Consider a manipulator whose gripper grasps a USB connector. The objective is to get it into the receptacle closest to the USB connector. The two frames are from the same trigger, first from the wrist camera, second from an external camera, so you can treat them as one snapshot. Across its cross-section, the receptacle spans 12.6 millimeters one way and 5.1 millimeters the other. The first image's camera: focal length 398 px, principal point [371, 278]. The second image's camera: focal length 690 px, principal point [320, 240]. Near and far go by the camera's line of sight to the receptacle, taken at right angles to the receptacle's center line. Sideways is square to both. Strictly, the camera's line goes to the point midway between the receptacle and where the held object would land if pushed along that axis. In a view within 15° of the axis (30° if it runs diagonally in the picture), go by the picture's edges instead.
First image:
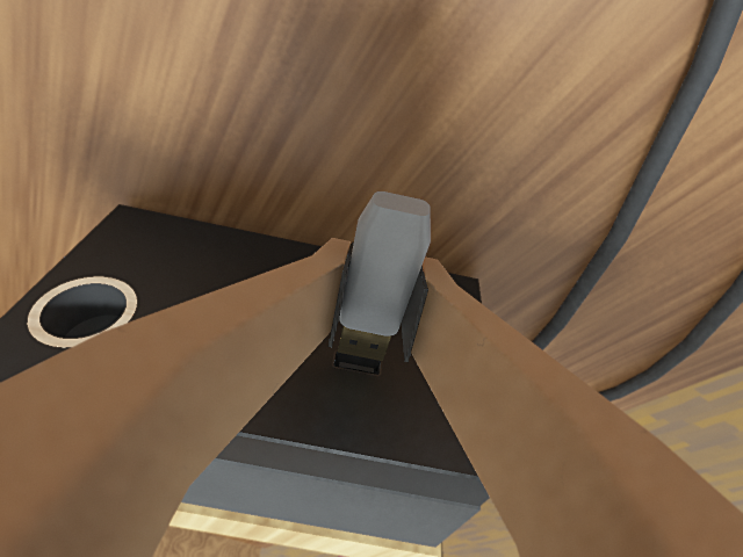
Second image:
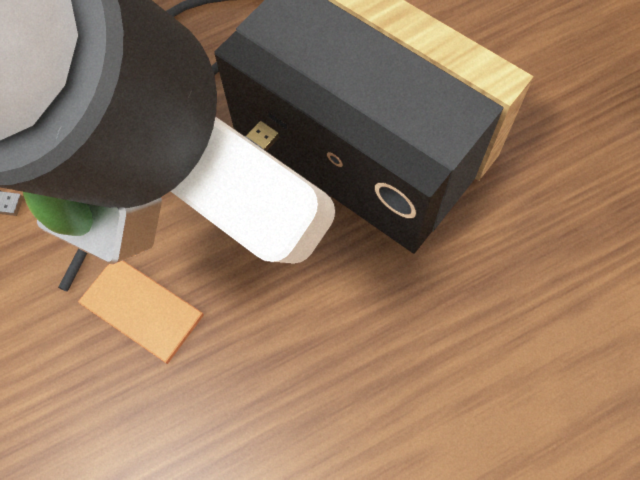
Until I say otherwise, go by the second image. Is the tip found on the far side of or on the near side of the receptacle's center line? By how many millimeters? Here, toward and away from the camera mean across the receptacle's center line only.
0.0 mm
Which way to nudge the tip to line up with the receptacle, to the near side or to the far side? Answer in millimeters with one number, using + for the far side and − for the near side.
0.0
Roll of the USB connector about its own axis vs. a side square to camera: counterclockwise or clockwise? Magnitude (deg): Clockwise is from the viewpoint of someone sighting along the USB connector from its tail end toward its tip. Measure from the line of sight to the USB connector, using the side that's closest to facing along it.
counterclockwise, 25 deg
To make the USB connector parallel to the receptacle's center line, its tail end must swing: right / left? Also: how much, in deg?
0 deg
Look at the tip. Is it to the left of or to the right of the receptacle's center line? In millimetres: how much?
left, 0.1 mm
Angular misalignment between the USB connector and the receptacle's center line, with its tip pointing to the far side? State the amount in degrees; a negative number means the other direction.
0
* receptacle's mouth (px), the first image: [357, 362]
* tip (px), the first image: [361, 350]
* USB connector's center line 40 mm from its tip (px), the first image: [394, 230]
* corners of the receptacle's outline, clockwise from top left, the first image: [336, 350], [380, 359], [379, 375], [333, 366]
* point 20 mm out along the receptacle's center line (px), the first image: [370, 315]
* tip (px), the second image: [270, 128]
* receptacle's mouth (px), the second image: [277, 120]
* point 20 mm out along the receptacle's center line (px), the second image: [252, 148]
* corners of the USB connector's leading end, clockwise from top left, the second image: [260, 120], [278, 132], [279, 137], [261, 125]
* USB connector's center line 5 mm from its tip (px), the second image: [263, 135]
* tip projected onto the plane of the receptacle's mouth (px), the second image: [277, 120]
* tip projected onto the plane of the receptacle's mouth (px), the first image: [357, 363]
